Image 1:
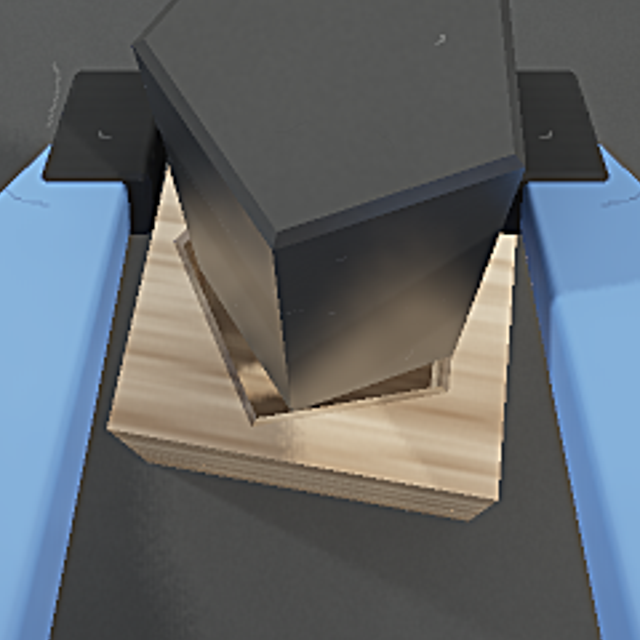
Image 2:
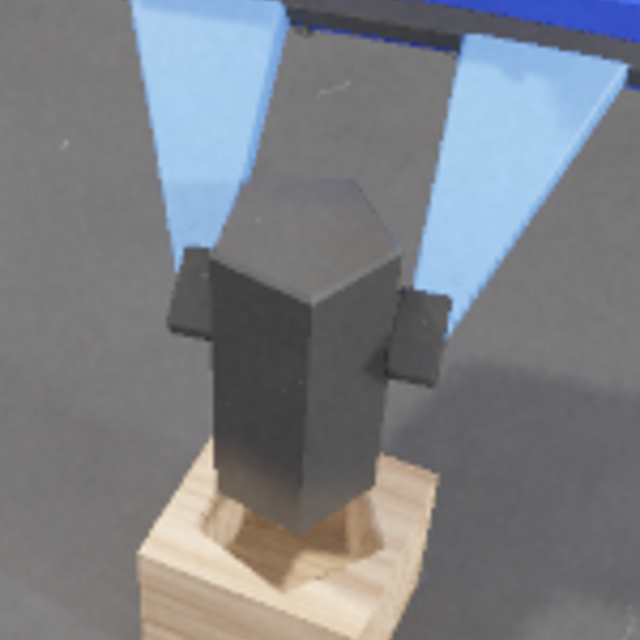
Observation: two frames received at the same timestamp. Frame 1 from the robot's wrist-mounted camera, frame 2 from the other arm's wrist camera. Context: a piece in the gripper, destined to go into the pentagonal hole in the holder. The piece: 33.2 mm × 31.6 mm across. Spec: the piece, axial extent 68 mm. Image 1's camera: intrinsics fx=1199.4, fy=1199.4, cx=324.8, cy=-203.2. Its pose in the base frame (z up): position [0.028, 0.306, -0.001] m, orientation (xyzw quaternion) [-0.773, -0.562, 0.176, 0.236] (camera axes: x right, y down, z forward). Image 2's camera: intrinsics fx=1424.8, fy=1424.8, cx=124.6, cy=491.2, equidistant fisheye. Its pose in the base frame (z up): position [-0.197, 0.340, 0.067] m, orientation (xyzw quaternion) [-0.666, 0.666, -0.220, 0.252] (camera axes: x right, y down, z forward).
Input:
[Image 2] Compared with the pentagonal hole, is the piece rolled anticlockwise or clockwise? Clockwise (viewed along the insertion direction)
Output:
Anticlockwise

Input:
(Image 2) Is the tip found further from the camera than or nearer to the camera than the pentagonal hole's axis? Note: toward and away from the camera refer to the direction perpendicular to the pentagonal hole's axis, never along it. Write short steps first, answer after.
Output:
Image 2: tip at x=293, y=470, pentagonal hole at x=292, y=513
Image 1: tip at x=336, y=269, pentagonal hole at x=329, y=267
Let g be the gap along the axis, d the offset away from image 2's camera, and s the offset to the right in image 2
s ≈ -0.5 mm
In image 2 it looks 8.8 mm out along the axis: 0.62 g + 0.79 d = 8.8
In image 1 it looks -0.3 mm out along the axis: 0.22 g - 0.96 d - 0.17 s = -0.3
Solving: g = 10.6 mm, d = 2.8 mm
Answer: Further

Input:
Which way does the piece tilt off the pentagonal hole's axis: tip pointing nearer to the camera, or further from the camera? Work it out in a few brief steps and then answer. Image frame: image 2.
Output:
Tip at x=293, y=470
50 mm back along its center line: x=301, y=302
If it were straight, that would be at x=305, y=295
The difference has a component of 6.9 px nearer to the camera
At about 3.74 px/mm, that's 6.9 / 3.74 = 1.8 mm
Its rear end leans asin(1.8 / 50) = 2° that way, so its tip points further from the camera
Answer: Further

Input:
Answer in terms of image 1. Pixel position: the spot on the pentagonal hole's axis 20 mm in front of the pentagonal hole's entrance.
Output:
x=328, y=228

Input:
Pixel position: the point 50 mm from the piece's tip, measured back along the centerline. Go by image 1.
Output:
x=340, y=121

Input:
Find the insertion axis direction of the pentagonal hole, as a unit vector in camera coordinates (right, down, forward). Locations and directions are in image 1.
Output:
[0.01, 0.56, 0.83]

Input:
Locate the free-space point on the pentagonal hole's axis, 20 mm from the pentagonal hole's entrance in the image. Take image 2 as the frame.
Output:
x=297, y=452

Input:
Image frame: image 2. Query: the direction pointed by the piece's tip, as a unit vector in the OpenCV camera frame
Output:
[0.06, 0.60, 0.80]

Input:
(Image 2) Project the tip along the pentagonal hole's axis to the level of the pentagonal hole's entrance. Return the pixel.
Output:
x=291, y=502

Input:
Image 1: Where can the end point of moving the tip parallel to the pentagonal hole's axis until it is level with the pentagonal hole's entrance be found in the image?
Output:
x=336, y=288
